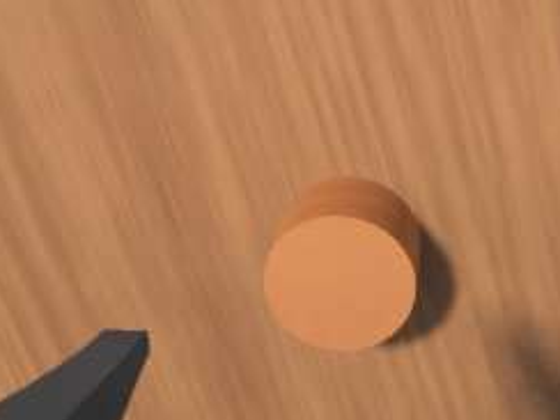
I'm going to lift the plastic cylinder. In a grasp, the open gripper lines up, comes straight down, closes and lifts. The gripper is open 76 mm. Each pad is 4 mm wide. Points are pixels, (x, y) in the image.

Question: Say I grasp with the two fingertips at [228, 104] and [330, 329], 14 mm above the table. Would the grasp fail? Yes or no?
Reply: Yes
